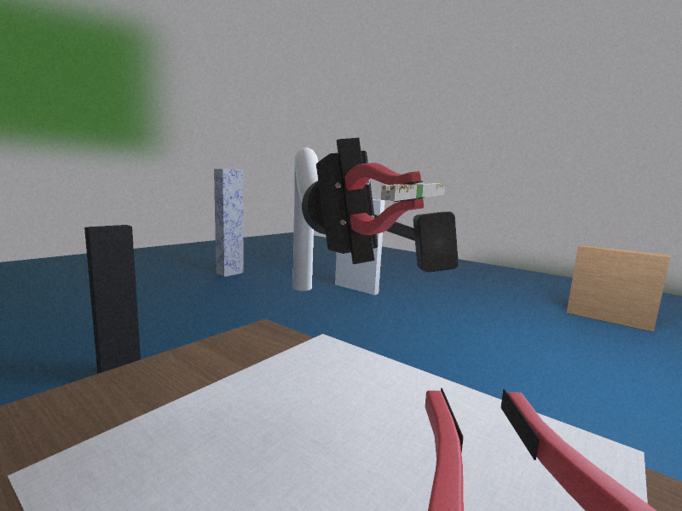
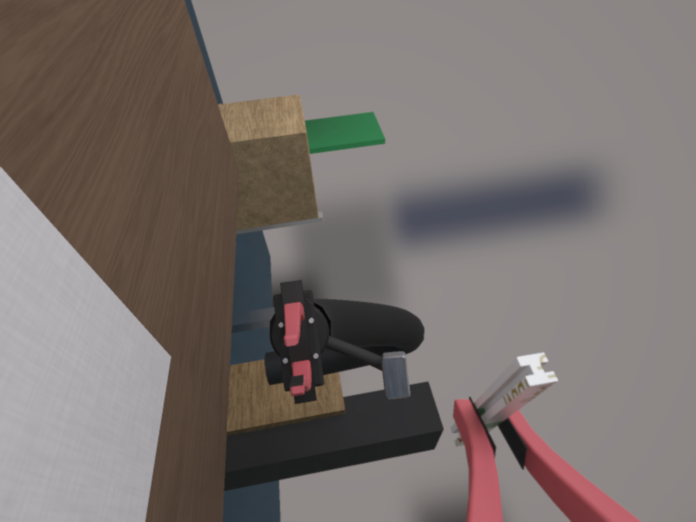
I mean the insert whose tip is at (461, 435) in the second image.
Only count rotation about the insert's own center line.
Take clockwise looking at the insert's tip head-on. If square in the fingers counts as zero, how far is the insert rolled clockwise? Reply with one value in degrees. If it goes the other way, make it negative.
11
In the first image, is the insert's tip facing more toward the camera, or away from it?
Toward
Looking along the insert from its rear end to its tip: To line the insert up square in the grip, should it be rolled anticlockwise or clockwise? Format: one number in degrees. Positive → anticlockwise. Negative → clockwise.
-11
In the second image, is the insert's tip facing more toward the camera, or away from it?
Away
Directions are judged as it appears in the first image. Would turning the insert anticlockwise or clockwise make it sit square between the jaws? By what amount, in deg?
11 degrees anticlockwise
